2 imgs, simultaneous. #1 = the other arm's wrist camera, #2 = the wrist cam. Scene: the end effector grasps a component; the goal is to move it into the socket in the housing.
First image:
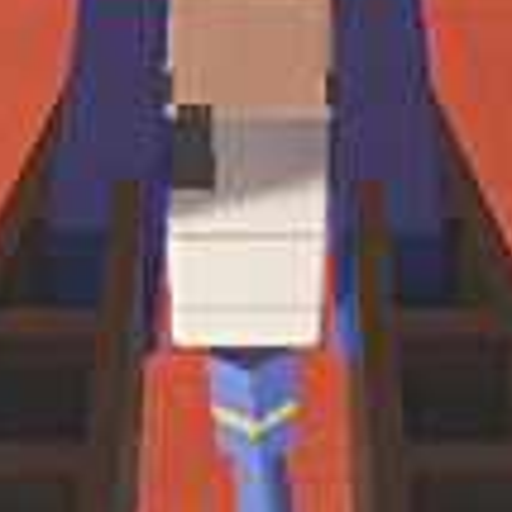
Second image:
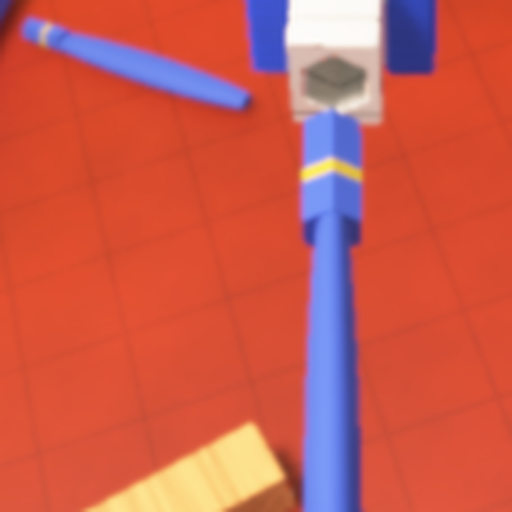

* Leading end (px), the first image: (248, 332)
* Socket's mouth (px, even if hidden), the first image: (247, 275)
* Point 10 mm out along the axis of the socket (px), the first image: (246, 354)
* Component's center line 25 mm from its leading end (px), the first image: (263, 492)
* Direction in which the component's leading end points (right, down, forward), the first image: [-0.01, -0.67, -0.74]
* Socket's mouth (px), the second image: (335, 84)
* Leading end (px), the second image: (332, 131)
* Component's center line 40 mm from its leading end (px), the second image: (333, 455)
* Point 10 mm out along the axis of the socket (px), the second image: (329, 151)
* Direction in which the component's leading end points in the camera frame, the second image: [-0.03, -0.87, 0.49]
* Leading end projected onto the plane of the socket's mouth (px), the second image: (336, 84)
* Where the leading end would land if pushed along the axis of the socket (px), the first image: (248, 275)
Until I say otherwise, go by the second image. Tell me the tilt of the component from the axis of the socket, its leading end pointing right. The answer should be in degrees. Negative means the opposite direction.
-3
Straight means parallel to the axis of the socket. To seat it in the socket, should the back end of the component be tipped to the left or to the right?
left
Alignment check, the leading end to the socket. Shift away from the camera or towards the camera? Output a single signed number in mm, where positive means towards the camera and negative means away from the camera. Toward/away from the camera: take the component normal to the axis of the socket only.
0.0
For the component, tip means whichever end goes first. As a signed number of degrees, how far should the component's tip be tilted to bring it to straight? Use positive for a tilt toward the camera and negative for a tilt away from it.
-2°
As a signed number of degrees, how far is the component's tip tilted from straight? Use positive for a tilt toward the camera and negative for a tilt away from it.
+2°
